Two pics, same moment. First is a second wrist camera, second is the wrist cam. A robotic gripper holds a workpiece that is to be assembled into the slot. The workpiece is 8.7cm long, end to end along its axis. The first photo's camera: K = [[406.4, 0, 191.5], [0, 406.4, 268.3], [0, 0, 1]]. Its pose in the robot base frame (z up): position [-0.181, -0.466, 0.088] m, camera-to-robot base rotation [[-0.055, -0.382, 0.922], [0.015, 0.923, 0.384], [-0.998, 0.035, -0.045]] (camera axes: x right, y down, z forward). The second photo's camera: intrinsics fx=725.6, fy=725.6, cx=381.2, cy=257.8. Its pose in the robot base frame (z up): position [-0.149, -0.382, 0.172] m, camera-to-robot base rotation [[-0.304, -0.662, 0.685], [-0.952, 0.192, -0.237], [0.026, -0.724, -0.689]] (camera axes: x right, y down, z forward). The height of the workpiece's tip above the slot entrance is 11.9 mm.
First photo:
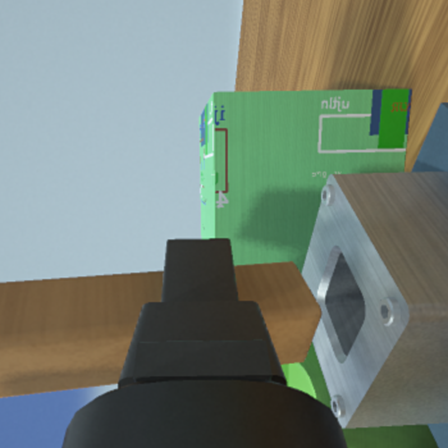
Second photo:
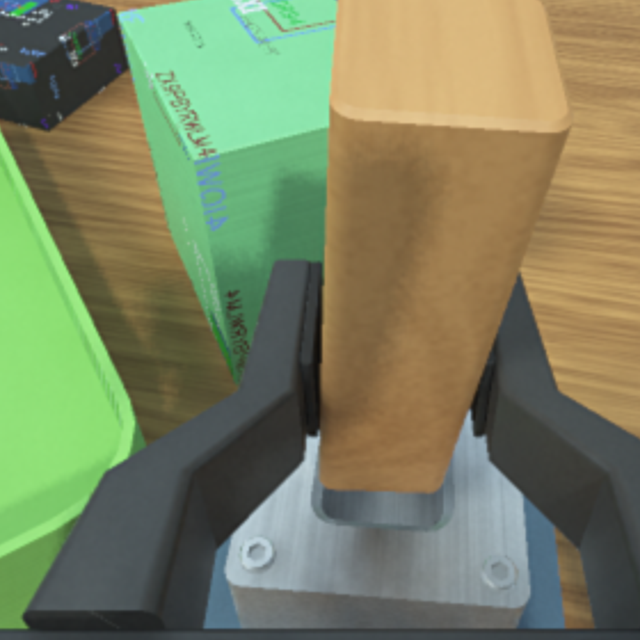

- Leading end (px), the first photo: (298, 311)
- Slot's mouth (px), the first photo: (337, 304)
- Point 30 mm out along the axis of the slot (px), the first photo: (238, 308)
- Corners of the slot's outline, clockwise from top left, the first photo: (335, 247), (364, 308), (340, 361), (317, 300)
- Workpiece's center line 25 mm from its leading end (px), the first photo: (217, 318)
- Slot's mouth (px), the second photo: (385, 462)
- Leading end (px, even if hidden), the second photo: (381, 434)
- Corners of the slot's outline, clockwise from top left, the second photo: (333, 408), (444, 416), (444, 523), (318, 513)
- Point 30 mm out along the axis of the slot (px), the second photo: (390, 371)
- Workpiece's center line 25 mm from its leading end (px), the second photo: (392, 367)
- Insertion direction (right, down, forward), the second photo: [-0.03, 0.72, 0.69]
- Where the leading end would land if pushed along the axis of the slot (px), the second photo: (379, 467)
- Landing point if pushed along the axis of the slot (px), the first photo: (338, 309)
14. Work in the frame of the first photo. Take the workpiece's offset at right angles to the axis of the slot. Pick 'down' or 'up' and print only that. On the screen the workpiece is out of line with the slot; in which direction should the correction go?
up
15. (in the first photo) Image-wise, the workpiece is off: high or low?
Low
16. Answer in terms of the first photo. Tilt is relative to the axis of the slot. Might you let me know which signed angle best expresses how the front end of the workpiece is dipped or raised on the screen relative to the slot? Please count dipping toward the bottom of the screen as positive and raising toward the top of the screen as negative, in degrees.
-3°
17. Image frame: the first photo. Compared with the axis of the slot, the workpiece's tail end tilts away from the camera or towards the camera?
Towards
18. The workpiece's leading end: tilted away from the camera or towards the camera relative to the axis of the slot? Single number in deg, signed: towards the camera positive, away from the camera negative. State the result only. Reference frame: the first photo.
-7
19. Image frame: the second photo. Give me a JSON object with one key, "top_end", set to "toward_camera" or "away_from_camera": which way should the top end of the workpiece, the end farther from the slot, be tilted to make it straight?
{"top_end": "away_from_camera"}
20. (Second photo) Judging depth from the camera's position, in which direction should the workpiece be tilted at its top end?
Away from the camera's position
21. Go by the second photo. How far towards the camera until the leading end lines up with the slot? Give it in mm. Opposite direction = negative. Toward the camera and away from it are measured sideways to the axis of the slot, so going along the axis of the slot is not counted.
-1.2
